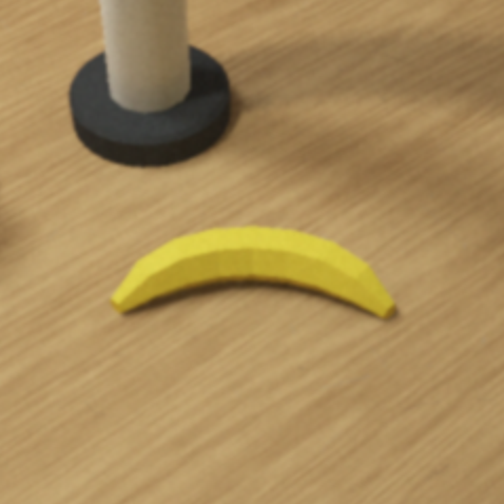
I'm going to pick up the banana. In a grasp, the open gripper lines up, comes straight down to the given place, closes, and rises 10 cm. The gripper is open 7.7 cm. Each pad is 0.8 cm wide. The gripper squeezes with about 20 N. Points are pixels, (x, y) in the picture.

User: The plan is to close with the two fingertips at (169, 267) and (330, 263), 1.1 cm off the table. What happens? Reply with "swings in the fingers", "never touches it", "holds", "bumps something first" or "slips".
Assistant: bumps something first
